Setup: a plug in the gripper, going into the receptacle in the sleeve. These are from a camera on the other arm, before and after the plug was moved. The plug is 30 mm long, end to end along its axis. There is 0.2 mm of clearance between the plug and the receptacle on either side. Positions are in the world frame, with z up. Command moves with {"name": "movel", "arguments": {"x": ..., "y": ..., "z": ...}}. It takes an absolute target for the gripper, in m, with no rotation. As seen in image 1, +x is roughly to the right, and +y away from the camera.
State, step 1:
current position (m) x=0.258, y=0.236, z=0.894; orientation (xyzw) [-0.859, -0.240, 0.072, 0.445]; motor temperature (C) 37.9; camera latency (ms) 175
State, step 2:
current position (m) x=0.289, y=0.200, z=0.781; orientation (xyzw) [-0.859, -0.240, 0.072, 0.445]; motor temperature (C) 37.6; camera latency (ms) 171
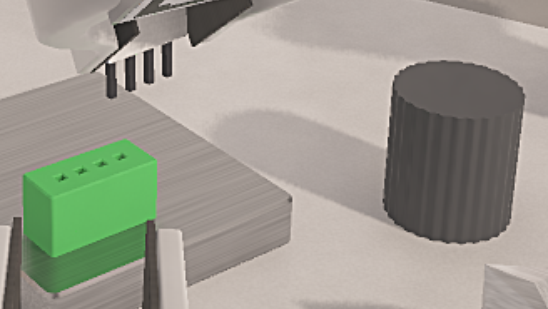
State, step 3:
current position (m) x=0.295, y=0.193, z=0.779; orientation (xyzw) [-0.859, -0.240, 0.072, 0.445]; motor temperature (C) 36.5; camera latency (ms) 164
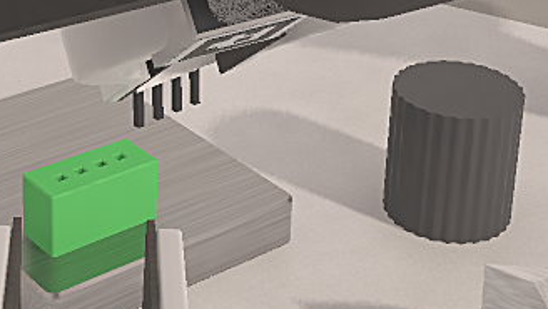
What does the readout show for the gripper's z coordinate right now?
0.779 m
